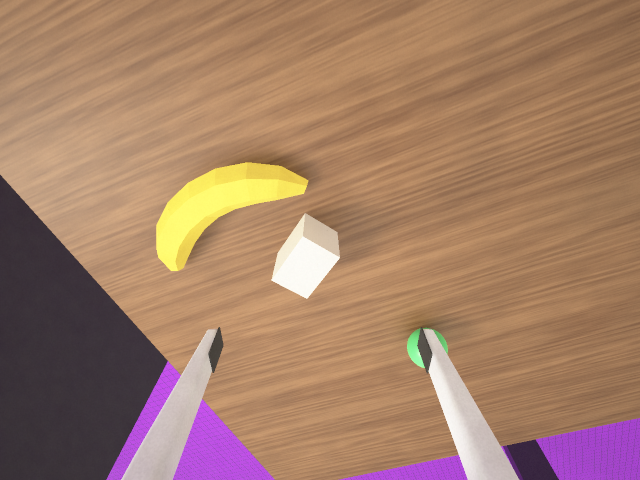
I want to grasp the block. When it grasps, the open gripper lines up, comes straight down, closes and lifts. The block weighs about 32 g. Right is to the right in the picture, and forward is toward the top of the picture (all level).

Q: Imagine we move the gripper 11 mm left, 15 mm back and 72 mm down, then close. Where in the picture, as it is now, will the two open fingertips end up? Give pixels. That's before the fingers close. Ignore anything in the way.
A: (237, 276) and (371, 276)

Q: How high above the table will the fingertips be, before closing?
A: 17 mm

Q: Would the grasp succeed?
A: No.

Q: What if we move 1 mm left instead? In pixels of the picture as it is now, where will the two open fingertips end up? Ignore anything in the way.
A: (220, 336) and (416, 336)

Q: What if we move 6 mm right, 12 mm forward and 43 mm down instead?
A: (249, 266) and (412, 266)

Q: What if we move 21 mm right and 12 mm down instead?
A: (268, 319) and (452, 319)

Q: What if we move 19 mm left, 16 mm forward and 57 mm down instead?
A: (213, 248) and (367, 248)
